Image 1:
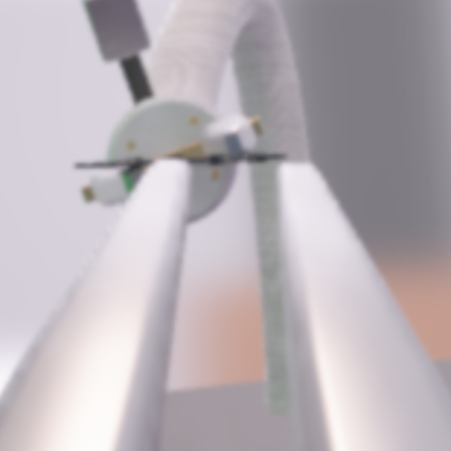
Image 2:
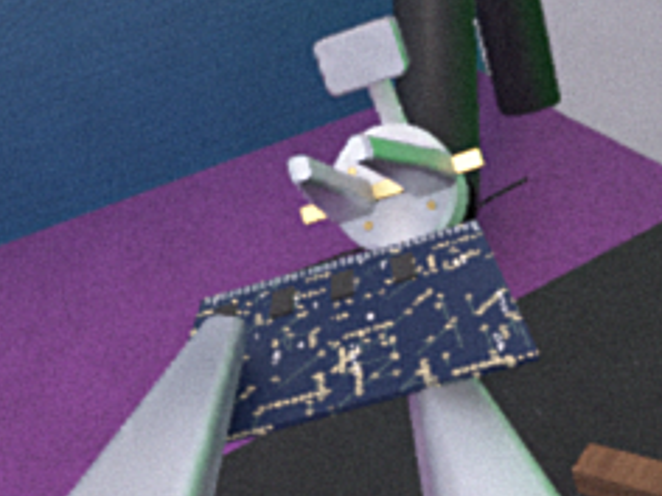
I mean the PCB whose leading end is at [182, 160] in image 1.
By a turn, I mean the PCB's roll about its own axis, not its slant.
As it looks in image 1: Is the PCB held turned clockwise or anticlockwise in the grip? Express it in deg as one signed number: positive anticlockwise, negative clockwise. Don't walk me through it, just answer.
-19

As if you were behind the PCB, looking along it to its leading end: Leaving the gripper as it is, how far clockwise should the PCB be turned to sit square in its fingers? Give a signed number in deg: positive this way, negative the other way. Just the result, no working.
19

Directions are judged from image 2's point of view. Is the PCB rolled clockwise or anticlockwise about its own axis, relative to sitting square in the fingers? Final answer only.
anticlockwise
